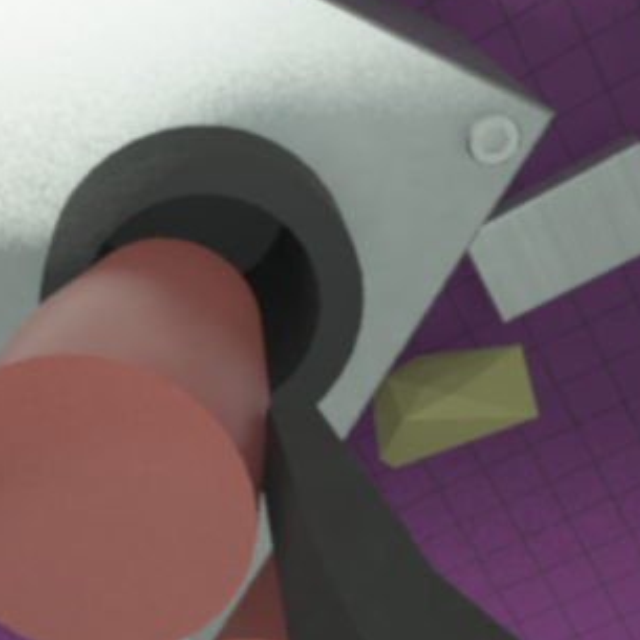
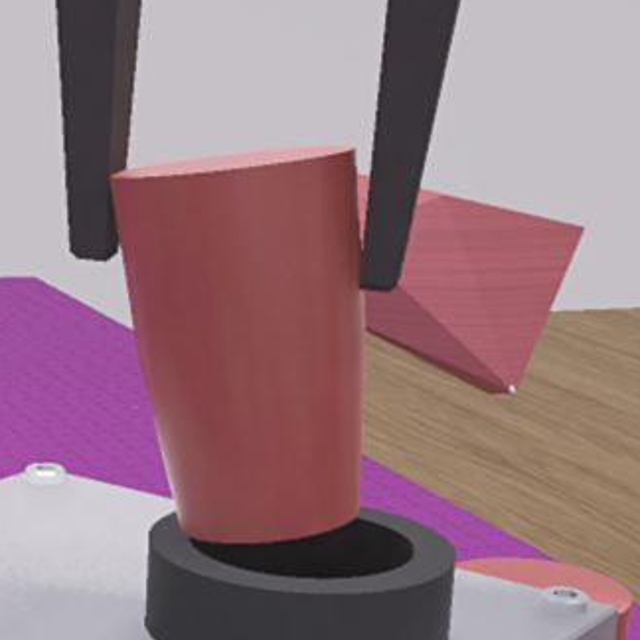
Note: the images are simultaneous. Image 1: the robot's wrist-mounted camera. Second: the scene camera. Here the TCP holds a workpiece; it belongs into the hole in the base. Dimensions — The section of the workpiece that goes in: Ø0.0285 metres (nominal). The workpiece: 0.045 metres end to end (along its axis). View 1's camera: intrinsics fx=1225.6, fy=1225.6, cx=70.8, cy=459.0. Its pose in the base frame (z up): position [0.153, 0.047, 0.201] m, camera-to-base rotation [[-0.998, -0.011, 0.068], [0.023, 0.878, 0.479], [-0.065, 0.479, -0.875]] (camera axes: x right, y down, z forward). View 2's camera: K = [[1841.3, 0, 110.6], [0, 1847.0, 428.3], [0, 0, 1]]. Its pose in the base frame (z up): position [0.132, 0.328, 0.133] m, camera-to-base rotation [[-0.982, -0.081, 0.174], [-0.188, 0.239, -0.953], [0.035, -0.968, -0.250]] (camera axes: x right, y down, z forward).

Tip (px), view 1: (165, 330)
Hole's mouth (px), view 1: (199, 310)
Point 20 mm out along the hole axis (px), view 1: (204, 380)
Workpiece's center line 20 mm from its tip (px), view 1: (135, 398)
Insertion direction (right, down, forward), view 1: [0.06, -0.48, 0.88]
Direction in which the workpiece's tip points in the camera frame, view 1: [0.23, -0.45, 0.87]
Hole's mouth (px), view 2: (301, 541)
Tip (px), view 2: (269, 518)
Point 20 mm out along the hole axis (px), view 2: (311, 388)
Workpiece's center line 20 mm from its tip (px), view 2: (253, 363)
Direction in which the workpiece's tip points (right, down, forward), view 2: [0.12, 0.97, 0.19]
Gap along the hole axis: 0.32 cm
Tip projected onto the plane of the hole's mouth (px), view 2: (267, 542)
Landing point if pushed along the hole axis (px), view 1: (165, 320)
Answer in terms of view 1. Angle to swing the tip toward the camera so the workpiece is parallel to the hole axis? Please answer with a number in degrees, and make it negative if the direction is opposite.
2
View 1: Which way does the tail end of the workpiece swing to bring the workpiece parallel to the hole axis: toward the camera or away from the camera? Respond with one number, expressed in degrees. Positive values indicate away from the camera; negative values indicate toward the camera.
2
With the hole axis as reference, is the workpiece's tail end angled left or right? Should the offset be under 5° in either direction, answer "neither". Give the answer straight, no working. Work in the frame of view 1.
Left
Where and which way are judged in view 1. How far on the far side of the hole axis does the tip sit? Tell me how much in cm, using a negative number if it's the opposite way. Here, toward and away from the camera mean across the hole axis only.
0.11
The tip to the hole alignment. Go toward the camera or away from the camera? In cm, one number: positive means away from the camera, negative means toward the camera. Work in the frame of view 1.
-0.11
